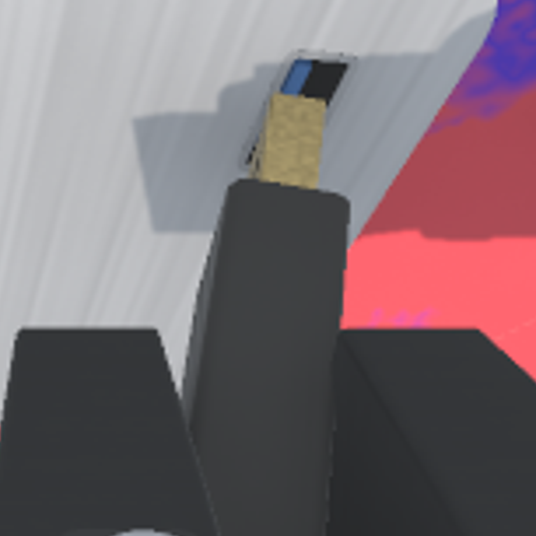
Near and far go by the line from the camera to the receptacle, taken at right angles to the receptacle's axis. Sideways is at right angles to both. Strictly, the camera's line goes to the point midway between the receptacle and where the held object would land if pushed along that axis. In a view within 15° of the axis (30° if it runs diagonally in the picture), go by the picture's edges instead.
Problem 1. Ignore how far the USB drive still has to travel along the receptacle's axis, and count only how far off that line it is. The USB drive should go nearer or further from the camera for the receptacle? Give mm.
Nearer, 2 mm.

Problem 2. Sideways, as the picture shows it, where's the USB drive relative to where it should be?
Too far left

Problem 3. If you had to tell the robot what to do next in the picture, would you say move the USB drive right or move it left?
I'd say move it right.

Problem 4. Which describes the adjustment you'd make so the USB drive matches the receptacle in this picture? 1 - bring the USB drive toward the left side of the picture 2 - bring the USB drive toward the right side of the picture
2

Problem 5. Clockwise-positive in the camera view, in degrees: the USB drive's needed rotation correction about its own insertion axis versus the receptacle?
7°

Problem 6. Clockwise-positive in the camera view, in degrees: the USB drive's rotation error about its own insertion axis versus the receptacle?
-7°

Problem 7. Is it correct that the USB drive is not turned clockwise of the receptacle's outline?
Yes

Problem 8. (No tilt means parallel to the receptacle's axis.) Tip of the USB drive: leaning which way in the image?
Right

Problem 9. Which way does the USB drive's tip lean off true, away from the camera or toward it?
Away
